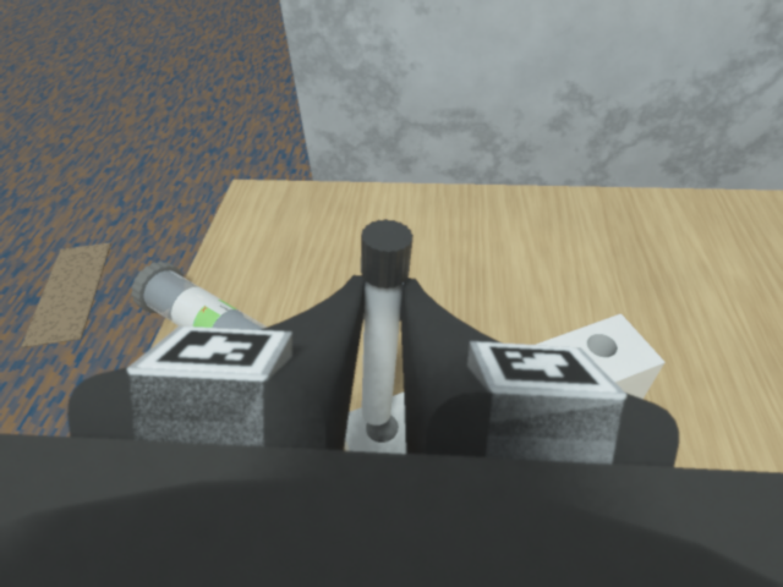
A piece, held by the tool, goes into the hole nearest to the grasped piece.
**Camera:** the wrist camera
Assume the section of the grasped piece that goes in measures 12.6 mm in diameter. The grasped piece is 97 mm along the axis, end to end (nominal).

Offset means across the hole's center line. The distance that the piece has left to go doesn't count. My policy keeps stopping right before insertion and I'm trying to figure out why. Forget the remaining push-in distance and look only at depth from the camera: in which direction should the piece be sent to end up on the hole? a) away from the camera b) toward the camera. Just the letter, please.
b

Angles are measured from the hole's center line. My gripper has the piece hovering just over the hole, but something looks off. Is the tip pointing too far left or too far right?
Too far left.

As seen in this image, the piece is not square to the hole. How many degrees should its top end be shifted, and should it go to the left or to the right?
5.9 degrees, to the left

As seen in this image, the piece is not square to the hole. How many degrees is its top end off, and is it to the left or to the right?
5.9 degrees, to the right

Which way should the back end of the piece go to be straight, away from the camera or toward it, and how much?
Toward the camera, 2.6 degrees.

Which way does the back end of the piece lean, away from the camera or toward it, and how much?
Away from the camera, 2.6 degrees.

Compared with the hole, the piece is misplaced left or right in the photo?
Left
